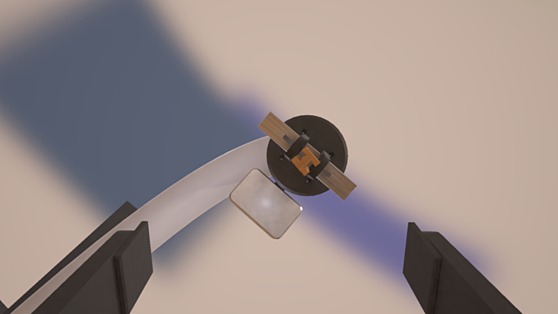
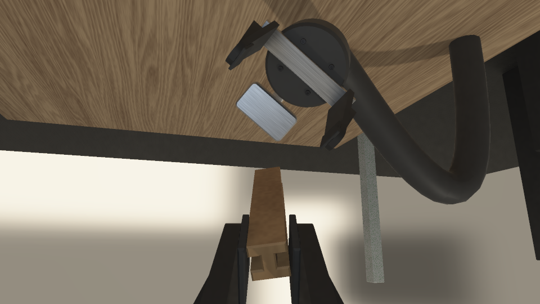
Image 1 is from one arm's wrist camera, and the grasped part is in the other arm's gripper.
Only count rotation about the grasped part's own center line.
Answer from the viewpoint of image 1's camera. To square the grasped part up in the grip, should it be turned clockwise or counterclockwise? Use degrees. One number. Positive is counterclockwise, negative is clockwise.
8.7
